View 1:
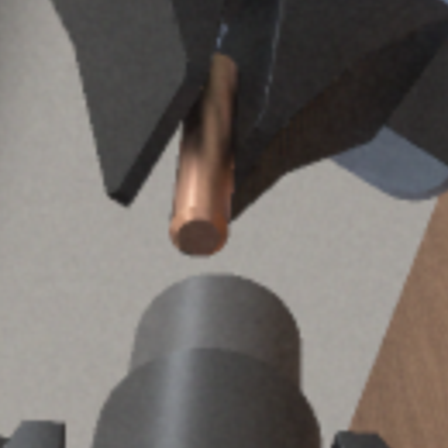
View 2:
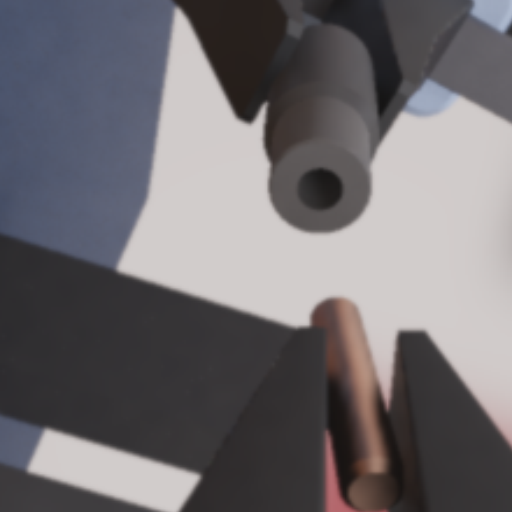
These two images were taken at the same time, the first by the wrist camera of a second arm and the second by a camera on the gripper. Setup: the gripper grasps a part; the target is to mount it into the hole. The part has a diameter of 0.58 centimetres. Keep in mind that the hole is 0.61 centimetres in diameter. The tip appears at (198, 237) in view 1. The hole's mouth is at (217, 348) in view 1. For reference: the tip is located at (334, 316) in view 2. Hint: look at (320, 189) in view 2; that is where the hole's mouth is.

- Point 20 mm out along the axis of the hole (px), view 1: (228, 244)
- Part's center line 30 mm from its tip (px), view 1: (213, 82)
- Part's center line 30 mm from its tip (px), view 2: (371, 479)
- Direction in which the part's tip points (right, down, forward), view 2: [-0.07, -0.53, 0.85]
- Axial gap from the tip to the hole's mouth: 24.6 mm
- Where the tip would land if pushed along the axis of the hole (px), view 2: (333, 209)
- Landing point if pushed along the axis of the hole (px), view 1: (180, 362)

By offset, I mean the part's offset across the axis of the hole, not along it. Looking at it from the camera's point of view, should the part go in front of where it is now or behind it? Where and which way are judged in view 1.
front

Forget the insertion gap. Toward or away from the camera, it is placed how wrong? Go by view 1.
Too far away from the camera

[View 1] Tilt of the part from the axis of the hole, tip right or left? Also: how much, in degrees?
Right, 1°

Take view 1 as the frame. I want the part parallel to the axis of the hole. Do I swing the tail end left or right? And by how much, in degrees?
Right, 1°

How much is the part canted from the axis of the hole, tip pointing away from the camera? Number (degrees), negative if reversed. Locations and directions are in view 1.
10

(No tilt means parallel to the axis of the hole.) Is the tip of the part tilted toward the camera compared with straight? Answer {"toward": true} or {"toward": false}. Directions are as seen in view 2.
{"toward": false}

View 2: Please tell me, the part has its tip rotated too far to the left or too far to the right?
Too far to the left.

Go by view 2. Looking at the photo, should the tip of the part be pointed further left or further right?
It should be pointed further right.
